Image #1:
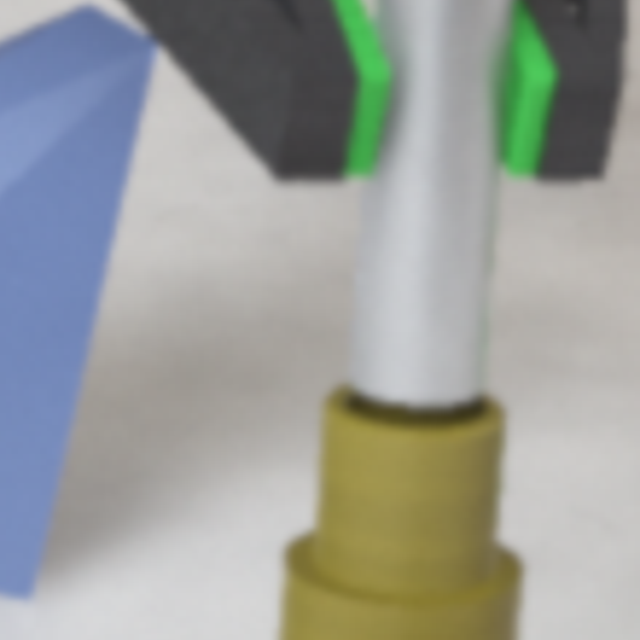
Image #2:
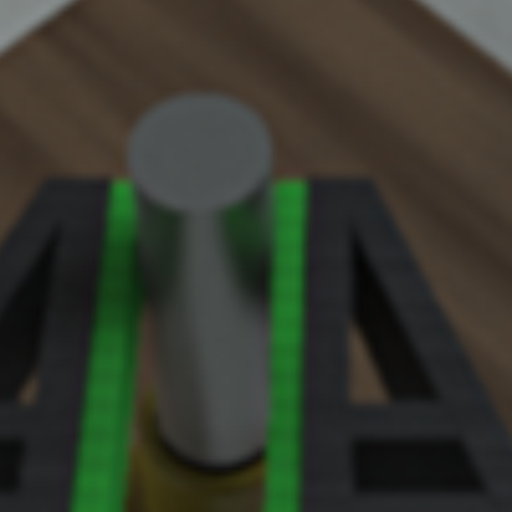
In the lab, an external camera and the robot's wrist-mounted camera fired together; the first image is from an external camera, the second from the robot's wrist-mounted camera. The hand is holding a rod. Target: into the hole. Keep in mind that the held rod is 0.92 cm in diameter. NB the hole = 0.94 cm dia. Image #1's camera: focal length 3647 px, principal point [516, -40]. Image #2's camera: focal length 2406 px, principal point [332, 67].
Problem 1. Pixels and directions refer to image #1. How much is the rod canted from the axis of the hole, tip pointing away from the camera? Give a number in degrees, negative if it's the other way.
0
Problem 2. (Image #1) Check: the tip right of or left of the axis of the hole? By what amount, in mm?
0.0 mm
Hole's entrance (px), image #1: [415, 403]
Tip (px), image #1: [417, 382]
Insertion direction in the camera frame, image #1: [-0.07, 0.98, 0.19]
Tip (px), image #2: [218, 408]
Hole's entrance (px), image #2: [220, 417]
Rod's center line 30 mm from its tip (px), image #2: [201, 182]
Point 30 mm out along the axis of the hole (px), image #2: [203, 194]
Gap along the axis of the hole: 1.5 mm
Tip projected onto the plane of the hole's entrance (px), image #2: [219, 418]
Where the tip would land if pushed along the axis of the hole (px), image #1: [415, 403]
